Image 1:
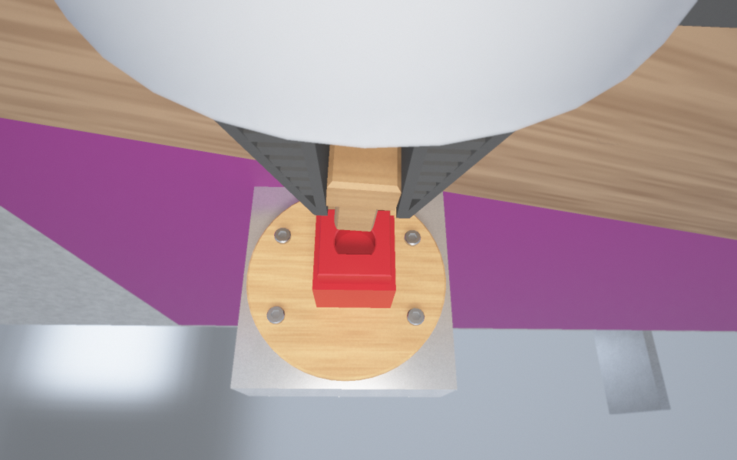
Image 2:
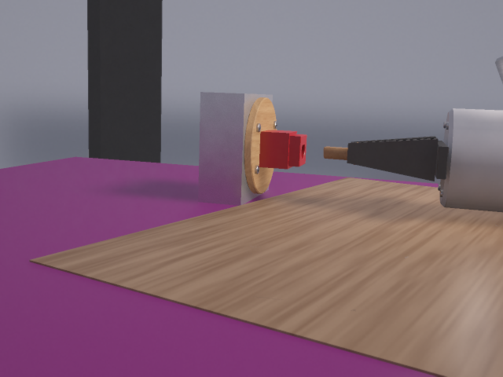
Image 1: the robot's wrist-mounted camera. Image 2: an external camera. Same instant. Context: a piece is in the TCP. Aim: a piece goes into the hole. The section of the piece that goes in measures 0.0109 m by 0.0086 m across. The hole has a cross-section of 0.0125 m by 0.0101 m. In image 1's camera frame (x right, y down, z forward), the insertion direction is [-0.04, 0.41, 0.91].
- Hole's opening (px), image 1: x=355, y=241
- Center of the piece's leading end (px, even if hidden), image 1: x=354, y=220
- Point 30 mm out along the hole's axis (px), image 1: x=356, y=193
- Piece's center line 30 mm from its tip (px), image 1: x=365, y=160
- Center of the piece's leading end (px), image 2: x=324, y=151
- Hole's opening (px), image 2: x=303, y=150
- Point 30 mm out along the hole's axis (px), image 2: x=344, y=153
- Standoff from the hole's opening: 15.7 mm
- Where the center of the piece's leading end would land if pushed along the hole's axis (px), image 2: x=303, y=149
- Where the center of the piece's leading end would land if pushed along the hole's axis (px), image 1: x=353, y=242

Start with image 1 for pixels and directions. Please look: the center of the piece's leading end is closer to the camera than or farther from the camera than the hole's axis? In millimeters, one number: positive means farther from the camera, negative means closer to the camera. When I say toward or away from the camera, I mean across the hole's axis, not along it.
-0.6

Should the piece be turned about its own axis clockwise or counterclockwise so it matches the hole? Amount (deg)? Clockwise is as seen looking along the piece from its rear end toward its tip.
Counterclockwise, 1 deg

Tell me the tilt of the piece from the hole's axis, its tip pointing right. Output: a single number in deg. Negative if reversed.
-4

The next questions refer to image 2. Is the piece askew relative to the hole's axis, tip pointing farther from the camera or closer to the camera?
Farther
